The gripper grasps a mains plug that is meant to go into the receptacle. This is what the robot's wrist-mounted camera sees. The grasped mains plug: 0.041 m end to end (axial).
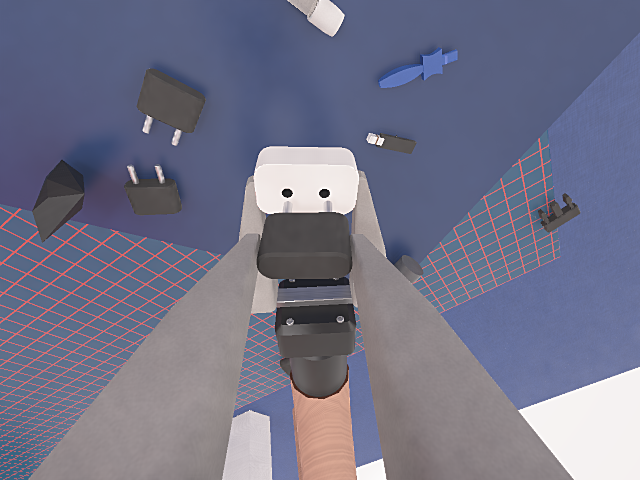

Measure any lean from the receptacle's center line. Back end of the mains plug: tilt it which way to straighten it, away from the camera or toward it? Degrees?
Toward the camera, 2°
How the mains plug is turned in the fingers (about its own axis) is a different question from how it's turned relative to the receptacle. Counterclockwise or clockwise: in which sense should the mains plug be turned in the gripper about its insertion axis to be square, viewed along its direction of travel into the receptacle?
Clockwise
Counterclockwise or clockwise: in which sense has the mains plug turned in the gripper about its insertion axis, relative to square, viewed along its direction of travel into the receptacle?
Counterclockwise
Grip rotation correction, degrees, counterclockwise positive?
-3°
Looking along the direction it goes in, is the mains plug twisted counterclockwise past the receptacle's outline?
Yes.
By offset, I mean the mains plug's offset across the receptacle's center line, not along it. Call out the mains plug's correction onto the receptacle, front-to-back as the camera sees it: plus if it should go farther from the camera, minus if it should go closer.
+1.6 mm
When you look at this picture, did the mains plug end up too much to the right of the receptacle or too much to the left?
right
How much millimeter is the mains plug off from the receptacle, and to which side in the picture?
1.0 mm to the right
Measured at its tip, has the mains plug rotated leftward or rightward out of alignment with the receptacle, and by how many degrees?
Rightward, 2°
